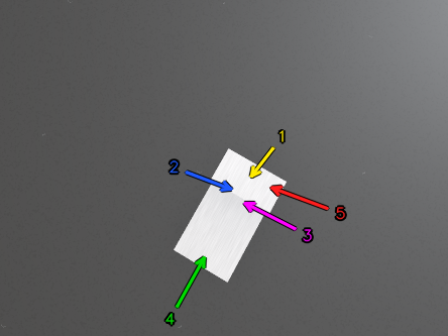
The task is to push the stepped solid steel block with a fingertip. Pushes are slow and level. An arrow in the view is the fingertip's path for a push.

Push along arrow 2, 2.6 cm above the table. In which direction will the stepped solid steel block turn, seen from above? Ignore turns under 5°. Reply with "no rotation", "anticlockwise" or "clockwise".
clockwise
